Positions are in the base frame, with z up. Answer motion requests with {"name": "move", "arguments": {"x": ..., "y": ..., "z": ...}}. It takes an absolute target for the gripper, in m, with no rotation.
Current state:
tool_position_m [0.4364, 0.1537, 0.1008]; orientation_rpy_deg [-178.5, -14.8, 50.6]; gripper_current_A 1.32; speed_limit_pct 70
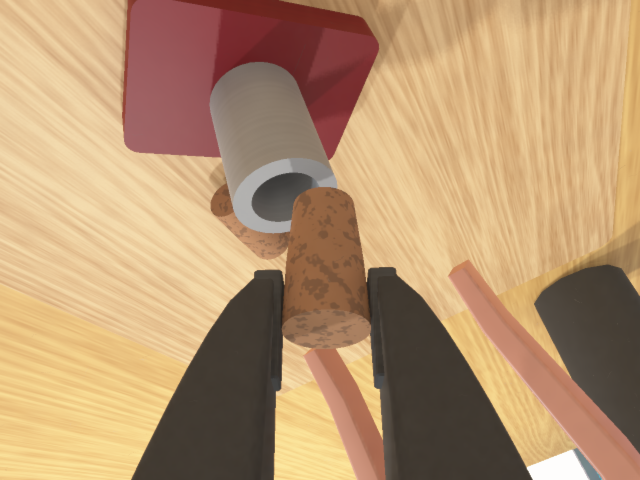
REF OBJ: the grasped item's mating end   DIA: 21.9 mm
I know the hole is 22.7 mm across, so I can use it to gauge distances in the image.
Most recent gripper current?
1.32 A
